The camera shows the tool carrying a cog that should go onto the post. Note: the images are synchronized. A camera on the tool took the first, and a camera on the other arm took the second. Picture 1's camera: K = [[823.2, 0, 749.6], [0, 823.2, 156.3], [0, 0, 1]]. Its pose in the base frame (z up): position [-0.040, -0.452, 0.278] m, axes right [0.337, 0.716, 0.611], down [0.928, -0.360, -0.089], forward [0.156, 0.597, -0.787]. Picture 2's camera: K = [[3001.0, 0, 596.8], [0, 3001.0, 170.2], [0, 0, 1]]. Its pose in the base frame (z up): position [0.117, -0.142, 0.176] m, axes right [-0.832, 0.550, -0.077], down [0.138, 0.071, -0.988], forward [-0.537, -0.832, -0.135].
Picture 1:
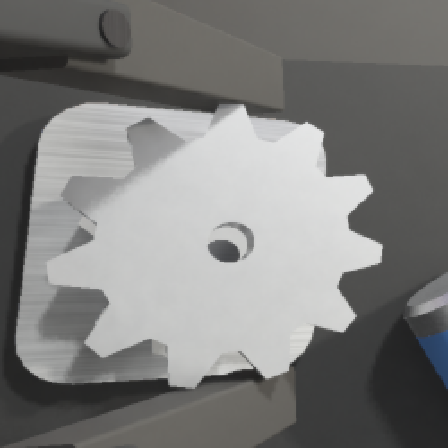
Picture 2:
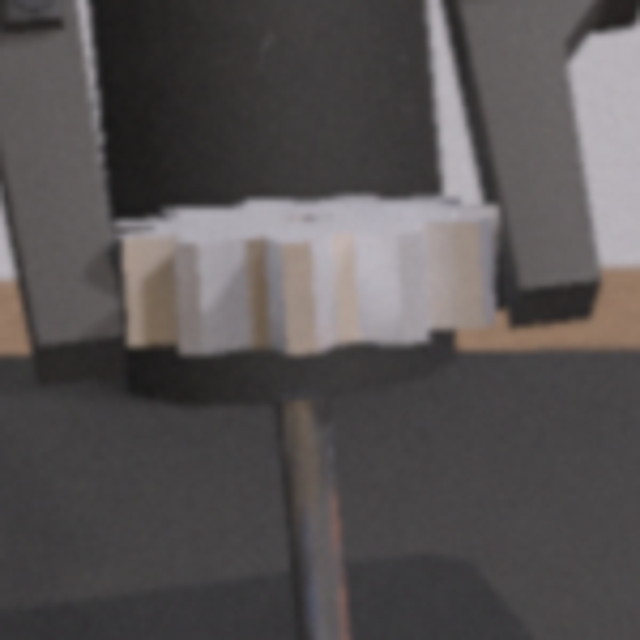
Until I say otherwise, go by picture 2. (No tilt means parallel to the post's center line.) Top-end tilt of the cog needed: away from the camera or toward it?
The top end needs tilting 1.7° toward the camera.
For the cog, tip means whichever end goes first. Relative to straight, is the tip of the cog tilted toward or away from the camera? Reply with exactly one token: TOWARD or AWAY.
TOWARD
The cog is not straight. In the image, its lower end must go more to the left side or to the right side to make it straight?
right
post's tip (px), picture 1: (220, 256)
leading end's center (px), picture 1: (225, 245)
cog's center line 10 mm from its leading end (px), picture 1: (230, 242)
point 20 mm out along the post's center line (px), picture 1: (234, 257)
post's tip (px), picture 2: (300, 395)
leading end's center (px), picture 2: (310, 322)
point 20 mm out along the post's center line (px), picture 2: (284, 219)
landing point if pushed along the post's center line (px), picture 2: (317, 393)
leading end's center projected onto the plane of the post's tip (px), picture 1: (220, 245)
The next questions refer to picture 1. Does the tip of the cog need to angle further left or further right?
Further left
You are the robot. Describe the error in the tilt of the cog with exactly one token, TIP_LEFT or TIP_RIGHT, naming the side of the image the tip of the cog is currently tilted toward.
TIP_RIGHT
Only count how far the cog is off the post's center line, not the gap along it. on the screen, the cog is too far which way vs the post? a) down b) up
b
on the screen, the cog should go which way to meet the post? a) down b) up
a
